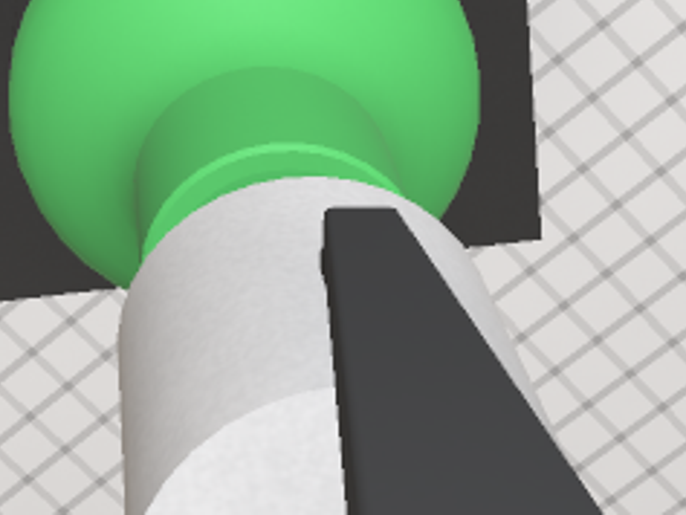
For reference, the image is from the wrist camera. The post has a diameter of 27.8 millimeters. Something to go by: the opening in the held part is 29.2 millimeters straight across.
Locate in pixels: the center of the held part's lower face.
x=304, y=344

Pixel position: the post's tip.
x=284, y=276

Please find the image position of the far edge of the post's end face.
x=312, y=391

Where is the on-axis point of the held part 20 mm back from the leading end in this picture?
x=342, y=497

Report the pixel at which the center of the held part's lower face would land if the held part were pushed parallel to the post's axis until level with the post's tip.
x=288, y=280

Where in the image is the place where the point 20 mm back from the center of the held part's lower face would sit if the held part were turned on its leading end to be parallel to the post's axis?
x=342, y=498

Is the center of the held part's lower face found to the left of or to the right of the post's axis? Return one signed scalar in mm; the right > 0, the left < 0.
0.3
